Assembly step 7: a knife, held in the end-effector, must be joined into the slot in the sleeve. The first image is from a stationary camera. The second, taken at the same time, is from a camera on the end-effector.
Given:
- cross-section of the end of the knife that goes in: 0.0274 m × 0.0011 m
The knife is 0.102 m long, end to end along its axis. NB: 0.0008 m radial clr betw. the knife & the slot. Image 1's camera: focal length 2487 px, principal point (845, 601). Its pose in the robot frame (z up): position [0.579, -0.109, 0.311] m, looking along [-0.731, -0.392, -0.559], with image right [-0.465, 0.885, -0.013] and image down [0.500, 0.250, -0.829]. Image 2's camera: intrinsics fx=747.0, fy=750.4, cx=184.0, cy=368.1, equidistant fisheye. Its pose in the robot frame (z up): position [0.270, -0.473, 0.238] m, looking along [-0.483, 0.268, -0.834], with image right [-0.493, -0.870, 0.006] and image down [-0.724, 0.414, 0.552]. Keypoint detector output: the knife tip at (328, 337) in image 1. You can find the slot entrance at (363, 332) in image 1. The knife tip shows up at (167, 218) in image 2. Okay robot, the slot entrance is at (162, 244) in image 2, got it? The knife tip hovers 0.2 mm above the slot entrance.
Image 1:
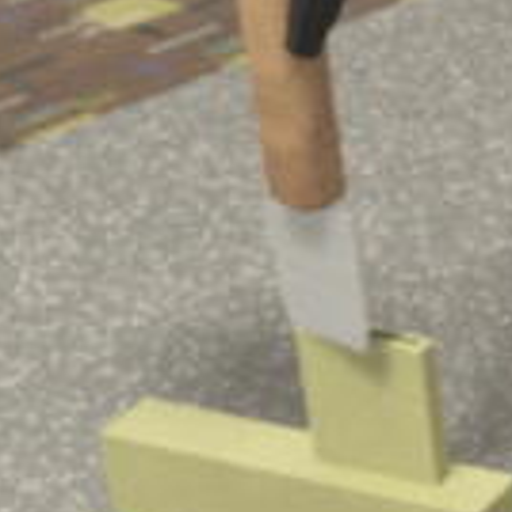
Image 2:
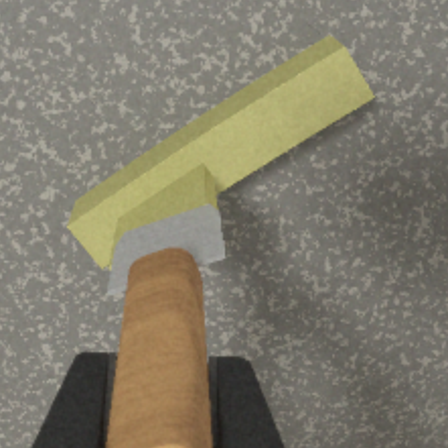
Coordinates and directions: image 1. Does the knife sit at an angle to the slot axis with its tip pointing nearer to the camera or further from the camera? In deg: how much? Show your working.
If it were straight, the knife would be seen about 63° from end-on
It's seen about 63° from end-on
Its back end leans 63 - 63 = 0°
Answer: 0°
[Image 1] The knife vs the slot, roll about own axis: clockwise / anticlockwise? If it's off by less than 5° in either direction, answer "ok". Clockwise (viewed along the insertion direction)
clockwise
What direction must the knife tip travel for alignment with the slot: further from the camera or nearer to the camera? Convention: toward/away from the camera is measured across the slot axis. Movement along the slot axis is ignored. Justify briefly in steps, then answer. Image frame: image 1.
Image 1: tip at (328, 337), slot at (363, 332)
Image 2: tip at (167, 218), slot at (162, 244)
Let g be the gap along the axis, d the offset away from image 1's camera, and s the offset to the right in image 1
s ≈ -7.6 mm
In image 1 it looks -0.4 mm out along the axis: 0.89 g + 0.45 d = -0.4
In image 2 it looks 1.0 mm across the axis (right is positive): 0.96 d - 0.28 s = 1.0
Solving: g = 0.1 mm, d = -1.2 mm
Answer: further
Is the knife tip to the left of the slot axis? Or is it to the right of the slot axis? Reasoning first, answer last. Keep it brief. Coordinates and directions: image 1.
Tip at (328, 337), slot at (363, 332)
Gap along the axis ≈ 0.2 mm
Pushed straight in, it lands at (329, 338)
Its miss has a component of 35.4 px to the left
Scale that way ≈ 4.67 px/mm
Offset = 35.4 / 4.67 = 7.6 mm
Answer: left
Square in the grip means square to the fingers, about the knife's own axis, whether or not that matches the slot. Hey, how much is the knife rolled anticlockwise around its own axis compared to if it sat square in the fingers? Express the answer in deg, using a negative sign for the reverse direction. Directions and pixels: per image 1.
22
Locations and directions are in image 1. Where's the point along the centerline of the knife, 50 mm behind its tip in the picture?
(297, 123)
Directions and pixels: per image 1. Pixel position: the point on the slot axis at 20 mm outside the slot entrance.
(352, 249)
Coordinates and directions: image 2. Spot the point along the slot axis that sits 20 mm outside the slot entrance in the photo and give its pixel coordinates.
(160, 279)
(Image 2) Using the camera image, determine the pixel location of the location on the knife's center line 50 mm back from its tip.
(164, 313)
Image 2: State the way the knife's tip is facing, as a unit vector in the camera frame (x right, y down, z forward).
[-0.01, -0.55, 0.83]
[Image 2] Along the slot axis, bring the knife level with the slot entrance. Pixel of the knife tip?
(167, 218)
